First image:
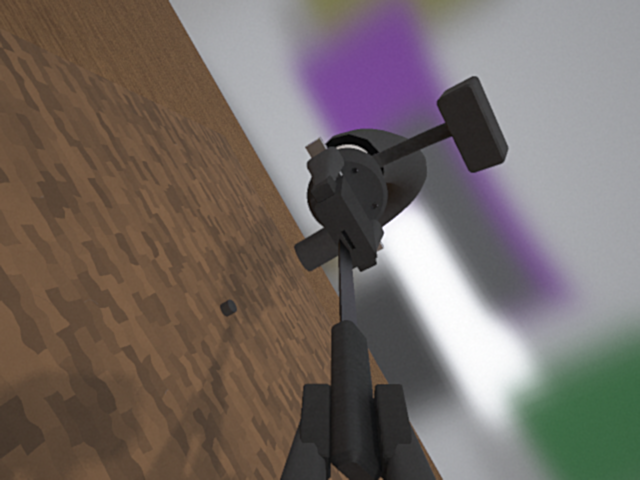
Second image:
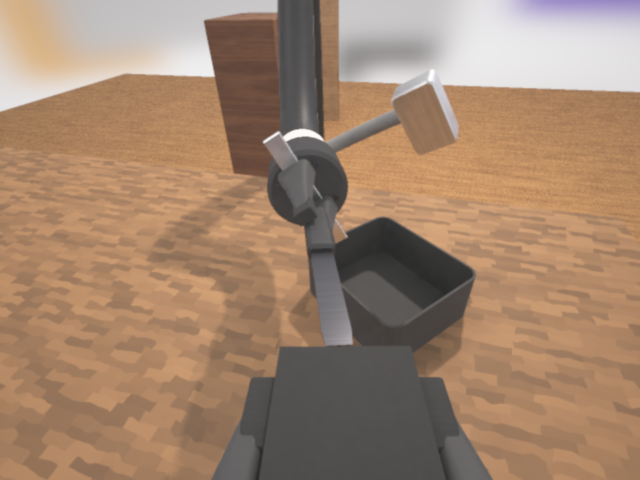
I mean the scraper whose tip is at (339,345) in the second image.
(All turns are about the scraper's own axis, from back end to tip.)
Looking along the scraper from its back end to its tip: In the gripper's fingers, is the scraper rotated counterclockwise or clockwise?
Counterclockwise
